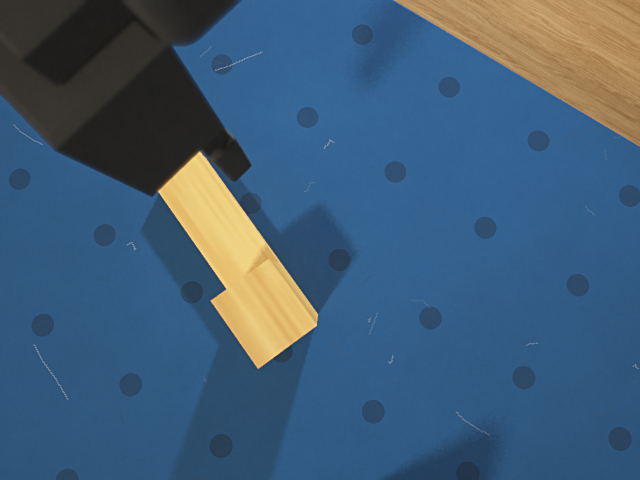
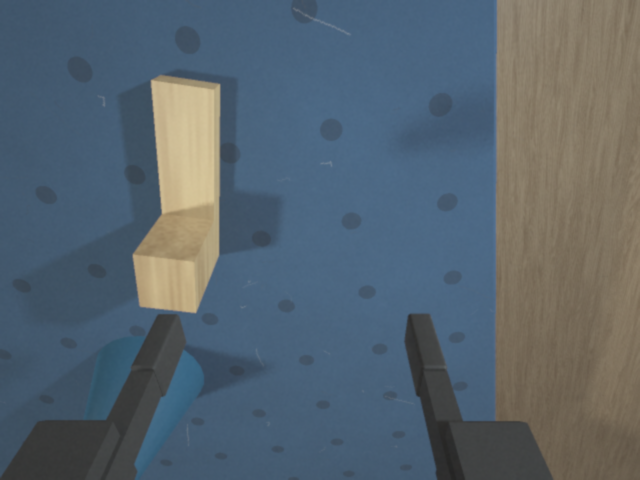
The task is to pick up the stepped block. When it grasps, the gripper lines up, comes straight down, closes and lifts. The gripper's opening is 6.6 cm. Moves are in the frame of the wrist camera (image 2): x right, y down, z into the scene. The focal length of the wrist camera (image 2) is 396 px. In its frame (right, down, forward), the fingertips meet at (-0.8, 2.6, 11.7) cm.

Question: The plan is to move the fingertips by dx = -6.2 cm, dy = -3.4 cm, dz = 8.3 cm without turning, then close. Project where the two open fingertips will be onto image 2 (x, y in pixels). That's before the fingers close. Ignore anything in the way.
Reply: (117, 224) and (247, 223)

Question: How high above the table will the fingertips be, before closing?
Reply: 2.1 cm

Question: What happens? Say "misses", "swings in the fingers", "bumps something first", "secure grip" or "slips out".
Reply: secure grip
